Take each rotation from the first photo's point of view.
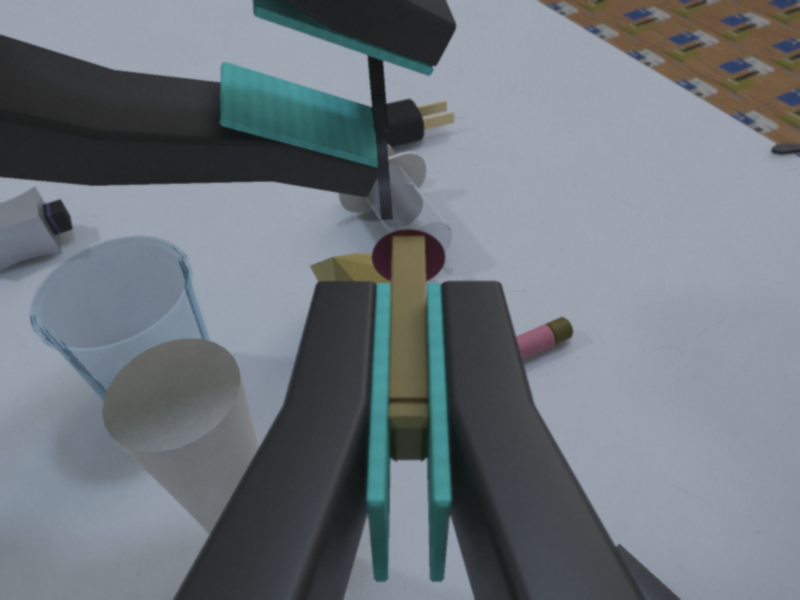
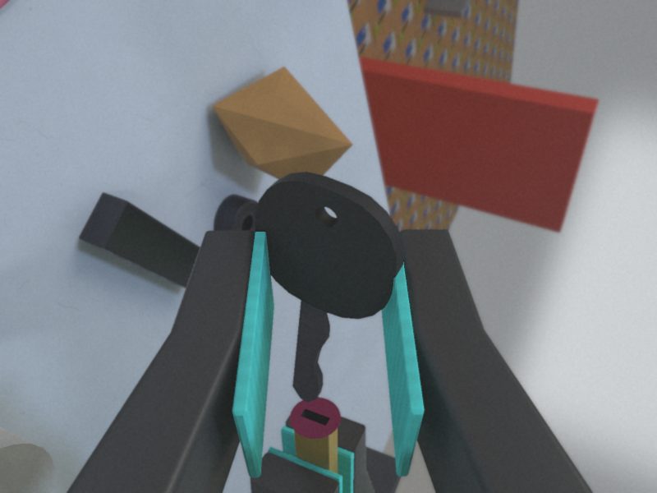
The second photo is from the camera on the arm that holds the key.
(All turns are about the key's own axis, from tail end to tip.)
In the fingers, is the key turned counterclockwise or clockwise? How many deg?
counterclockwise, 28°
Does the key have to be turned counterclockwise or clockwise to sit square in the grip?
clockwise
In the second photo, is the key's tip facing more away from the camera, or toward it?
away
